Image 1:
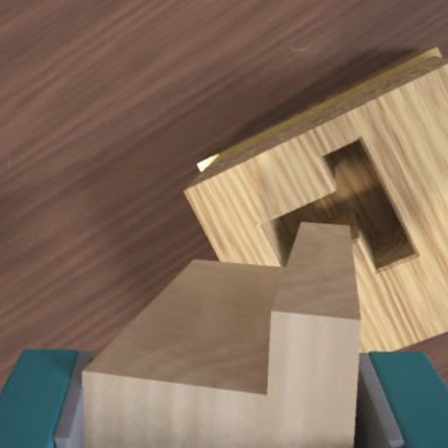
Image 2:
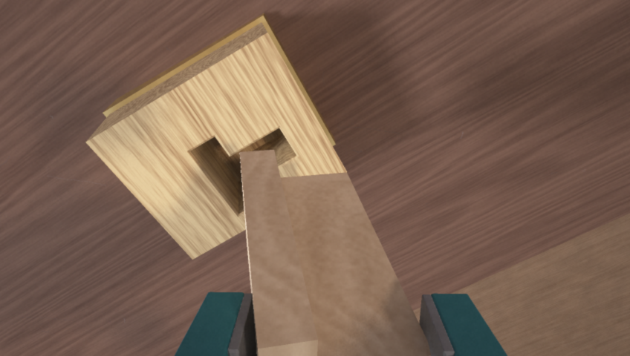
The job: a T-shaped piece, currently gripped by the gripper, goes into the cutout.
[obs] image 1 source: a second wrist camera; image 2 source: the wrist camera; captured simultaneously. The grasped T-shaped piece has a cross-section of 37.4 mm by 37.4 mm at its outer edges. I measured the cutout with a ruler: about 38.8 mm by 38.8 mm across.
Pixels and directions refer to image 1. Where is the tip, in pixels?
(267, 294)
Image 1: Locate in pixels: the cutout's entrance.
(327, 223)
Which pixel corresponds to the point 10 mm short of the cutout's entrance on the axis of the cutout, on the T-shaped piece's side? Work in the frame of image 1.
(327, 233)
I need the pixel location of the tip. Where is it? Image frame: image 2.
(295, 193)
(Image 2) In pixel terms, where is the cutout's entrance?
(251, 164)
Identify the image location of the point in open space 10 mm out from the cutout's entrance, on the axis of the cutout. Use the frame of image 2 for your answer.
(252, 173)
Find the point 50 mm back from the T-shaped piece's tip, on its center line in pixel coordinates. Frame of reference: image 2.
(324, 300)
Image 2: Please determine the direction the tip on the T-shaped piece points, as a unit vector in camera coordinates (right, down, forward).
[-0.19, -0.54, 0.82]
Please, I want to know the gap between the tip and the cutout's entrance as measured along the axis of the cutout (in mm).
43.3 mm
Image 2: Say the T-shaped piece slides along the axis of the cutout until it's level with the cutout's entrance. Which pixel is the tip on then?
(282, 148)
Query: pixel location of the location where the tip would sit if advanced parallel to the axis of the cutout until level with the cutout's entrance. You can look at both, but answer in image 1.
(279, 241)
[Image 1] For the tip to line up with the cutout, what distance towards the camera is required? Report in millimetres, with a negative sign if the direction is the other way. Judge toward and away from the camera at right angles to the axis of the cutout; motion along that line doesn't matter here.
7.5
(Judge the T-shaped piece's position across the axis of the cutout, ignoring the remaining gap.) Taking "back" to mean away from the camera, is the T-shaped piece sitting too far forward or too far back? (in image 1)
too far back
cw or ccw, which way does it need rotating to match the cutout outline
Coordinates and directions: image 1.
ccw
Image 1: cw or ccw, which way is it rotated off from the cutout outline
cw
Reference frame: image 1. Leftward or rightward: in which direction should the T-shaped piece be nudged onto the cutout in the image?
Rightward
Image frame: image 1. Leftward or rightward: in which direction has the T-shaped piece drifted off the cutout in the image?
Leftward
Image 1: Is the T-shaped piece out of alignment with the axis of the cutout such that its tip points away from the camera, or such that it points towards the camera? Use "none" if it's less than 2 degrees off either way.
away
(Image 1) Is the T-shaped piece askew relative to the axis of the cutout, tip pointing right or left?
right
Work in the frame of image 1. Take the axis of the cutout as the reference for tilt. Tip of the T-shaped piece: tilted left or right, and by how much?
Right by 2°
